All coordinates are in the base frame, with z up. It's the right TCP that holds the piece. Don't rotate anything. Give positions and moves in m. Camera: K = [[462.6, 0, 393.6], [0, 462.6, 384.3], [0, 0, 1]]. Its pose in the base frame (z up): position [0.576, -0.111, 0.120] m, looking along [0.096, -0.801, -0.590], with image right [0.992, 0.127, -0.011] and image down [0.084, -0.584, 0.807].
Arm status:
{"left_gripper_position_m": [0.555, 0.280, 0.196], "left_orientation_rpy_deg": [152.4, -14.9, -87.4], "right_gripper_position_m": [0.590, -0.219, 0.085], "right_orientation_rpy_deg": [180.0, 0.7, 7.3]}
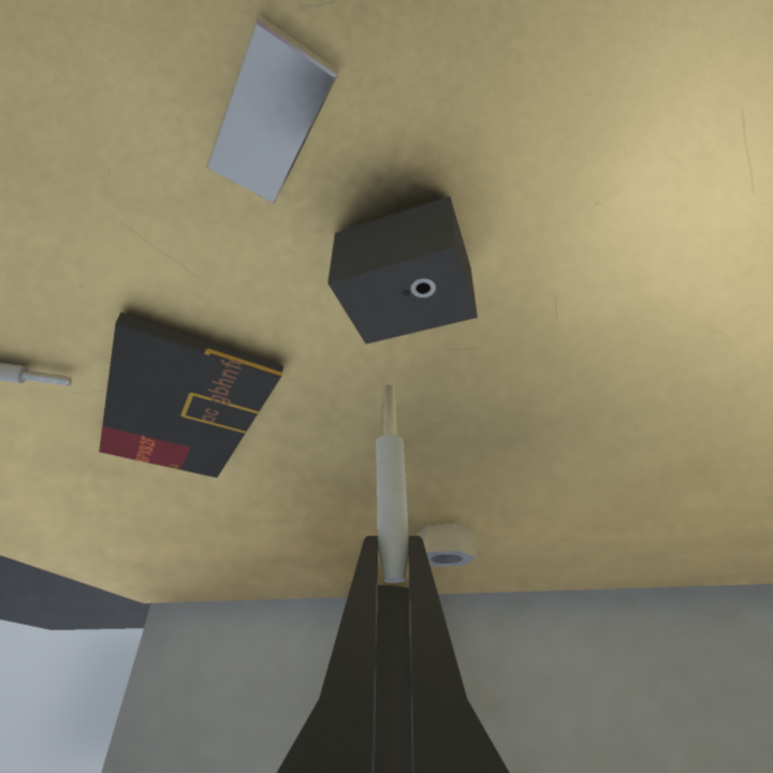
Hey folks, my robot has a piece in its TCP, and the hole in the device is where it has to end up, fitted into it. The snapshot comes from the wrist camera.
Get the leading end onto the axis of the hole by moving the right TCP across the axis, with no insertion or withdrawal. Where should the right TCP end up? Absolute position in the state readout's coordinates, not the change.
[0.597, -0.196, 0.085]
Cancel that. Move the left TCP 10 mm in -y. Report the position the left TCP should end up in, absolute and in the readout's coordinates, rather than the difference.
[0.555, 0.270, 0.196]
